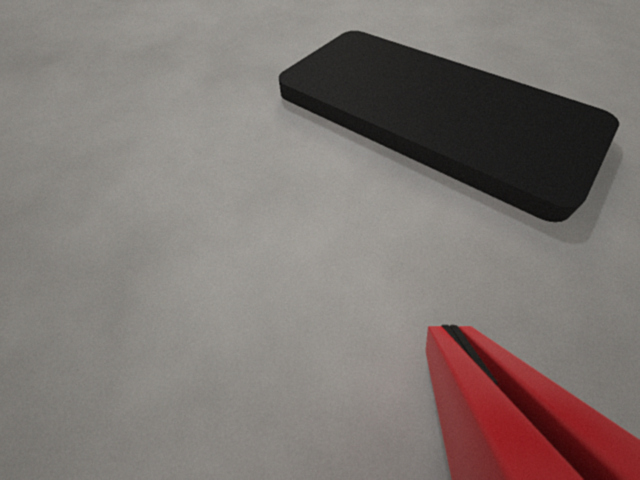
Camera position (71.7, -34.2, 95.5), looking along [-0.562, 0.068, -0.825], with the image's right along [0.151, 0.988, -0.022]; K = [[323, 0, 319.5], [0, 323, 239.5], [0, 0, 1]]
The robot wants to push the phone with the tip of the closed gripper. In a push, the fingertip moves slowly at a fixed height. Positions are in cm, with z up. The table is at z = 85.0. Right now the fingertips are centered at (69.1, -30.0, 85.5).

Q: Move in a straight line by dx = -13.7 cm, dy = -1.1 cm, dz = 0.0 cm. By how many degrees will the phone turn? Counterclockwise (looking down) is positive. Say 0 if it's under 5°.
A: -13

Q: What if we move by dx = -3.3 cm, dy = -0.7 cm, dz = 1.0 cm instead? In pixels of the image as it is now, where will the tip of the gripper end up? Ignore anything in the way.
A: (401, 235)
